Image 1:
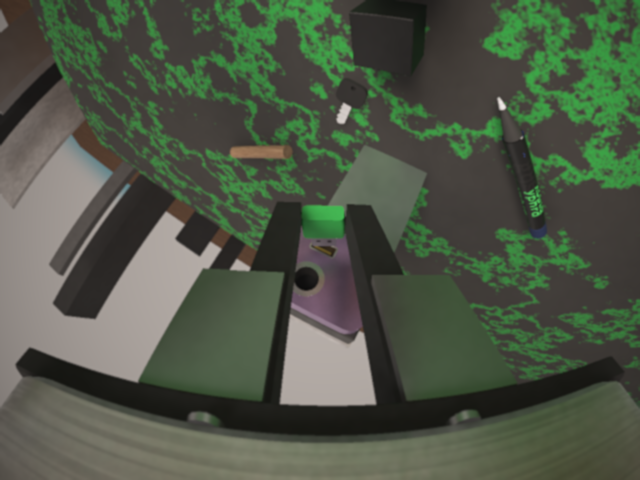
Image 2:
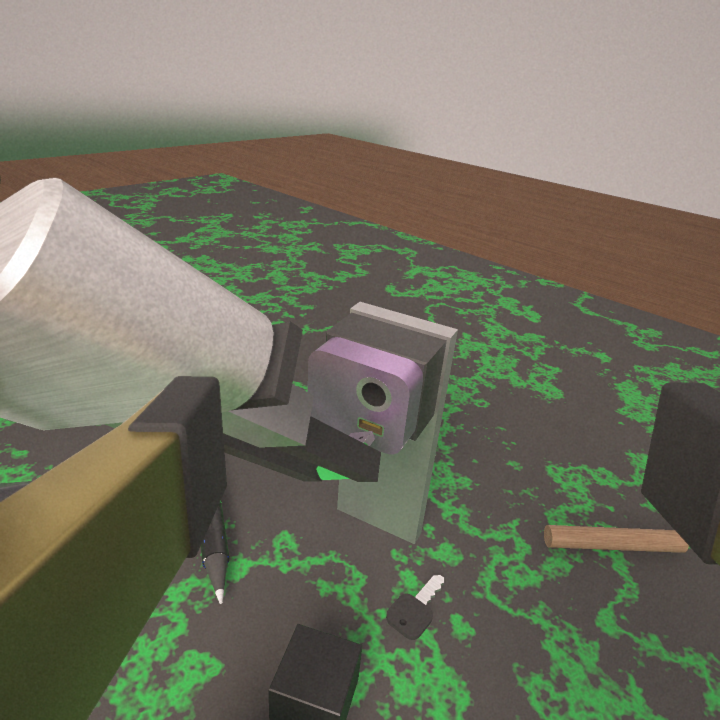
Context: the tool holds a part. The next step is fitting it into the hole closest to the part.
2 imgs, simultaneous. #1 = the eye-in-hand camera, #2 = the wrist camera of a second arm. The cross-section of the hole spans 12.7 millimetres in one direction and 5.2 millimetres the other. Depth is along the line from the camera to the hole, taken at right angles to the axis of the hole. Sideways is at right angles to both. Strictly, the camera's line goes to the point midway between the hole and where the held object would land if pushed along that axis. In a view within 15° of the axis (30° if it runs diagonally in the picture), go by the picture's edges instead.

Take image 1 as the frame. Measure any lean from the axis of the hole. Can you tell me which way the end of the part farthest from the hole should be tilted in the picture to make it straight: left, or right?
Right

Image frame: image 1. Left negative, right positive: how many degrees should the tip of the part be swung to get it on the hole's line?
-4°

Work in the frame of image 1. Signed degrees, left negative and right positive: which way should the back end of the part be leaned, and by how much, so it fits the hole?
+4°

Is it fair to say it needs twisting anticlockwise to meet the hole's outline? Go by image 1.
No

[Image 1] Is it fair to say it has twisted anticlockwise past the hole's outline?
Yes
